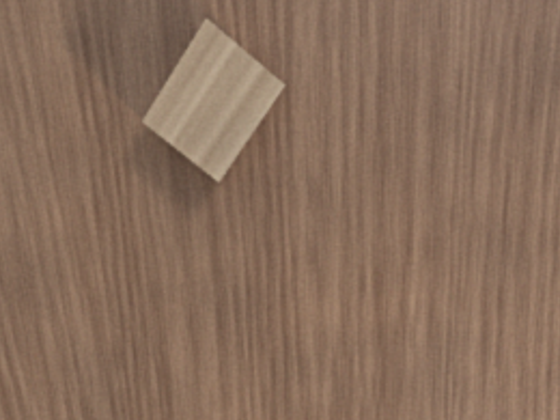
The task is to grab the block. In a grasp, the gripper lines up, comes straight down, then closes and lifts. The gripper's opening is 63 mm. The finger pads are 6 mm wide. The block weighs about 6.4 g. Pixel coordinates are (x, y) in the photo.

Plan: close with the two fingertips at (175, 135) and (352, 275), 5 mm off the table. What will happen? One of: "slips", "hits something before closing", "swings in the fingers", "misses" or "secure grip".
hits something before closing
